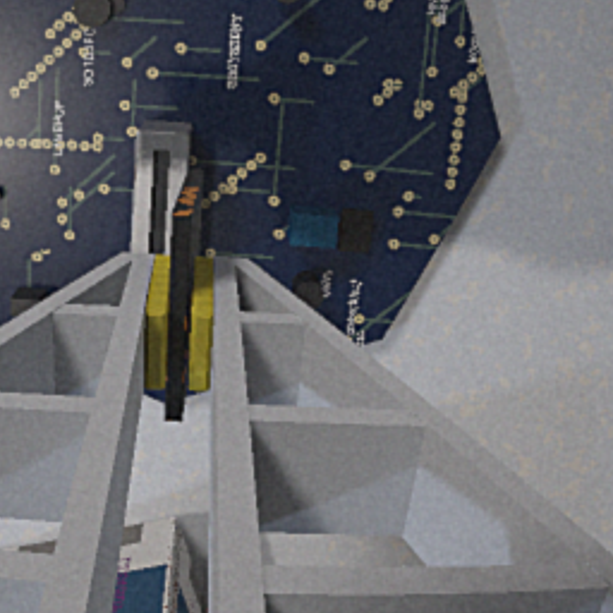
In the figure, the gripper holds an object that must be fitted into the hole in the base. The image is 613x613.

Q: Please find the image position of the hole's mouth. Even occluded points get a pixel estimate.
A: (158,218)
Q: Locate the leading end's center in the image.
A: (192,250)
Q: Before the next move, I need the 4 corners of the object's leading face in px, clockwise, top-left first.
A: (188,168), (203,169), (195,329), (181,328)
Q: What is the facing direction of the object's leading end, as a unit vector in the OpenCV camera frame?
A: [0.07, -0.32, 0.94]
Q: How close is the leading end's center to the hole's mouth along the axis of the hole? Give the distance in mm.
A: Can't tell exactly when looking along the axis: about 21 to 37 mm. A side view would help.
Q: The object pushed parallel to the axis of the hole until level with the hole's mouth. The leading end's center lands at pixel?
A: (197,205)
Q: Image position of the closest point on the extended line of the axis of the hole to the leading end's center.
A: (143,266)
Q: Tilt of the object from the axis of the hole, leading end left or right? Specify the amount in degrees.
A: right, 1°
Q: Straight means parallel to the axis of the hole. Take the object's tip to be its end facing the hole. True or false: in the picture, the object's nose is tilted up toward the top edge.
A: False
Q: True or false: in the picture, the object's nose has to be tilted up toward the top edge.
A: True
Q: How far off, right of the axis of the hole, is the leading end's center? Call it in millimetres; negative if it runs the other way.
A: 7.1
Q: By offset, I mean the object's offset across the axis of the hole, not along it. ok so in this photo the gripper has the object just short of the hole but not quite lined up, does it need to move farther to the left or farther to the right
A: farther to the left
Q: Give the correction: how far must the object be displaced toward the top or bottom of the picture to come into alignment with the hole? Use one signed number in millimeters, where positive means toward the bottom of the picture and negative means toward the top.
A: +2.5 mm
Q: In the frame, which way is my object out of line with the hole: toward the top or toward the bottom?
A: top
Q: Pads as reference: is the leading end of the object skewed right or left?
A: right
